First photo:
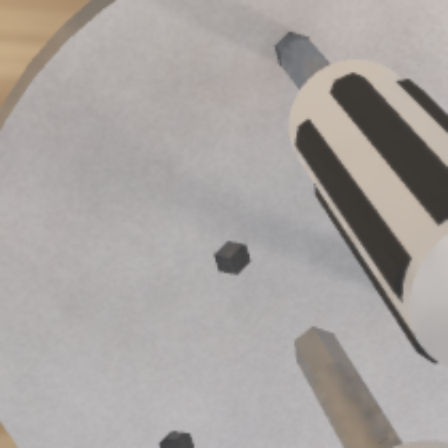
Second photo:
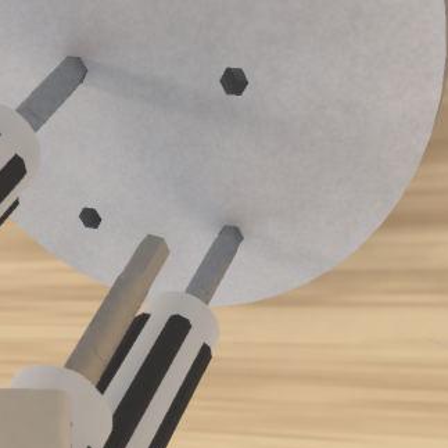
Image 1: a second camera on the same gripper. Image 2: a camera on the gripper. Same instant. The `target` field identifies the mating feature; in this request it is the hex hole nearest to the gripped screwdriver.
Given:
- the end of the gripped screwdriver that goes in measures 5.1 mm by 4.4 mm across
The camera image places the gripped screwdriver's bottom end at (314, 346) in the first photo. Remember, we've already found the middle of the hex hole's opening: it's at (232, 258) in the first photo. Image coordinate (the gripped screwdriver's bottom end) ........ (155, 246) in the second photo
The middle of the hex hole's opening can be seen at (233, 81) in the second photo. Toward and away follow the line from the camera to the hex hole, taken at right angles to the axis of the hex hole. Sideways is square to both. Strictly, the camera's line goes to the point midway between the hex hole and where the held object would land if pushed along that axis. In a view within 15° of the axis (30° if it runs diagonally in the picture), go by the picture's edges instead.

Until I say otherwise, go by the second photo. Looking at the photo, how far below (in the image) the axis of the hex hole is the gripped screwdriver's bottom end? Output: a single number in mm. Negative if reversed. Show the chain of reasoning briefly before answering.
Tip at (155, 246), hex hole at (233, 81)
Gap along the axis ≈ 42.4 mm
Pushed straight in, it lands at (235, 123)
Its miss has a component of 41.1 px down in the image
Scale that way ≈ 5.63 px/mm
Offset = 41.1 / 5.63 = 7.3 mm
Answer: 7.3

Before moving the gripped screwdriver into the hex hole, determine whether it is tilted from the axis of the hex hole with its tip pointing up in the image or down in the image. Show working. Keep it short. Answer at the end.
Tip at (155, 246)
30 mm back along its center line: (81, 372)
If it were straight, that would be at (79, 364)
The difference has a component of 8.2 px down in the image
At about 5.74 px/mm, that's 8.2 / 5.74 = 1.4 mm
Its rear end leans asin(1.4 / 30) = 3° that way, so its tip points up in the image
Answer: up

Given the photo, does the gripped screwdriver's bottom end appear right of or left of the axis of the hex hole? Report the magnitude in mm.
1.1 mm right

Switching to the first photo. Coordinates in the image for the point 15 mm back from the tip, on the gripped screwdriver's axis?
(349, 405)

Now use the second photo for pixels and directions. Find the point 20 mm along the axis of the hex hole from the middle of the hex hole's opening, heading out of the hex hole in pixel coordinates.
(198, 133)

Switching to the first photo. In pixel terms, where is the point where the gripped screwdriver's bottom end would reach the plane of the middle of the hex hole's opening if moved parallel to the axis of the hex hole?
(244, 208)
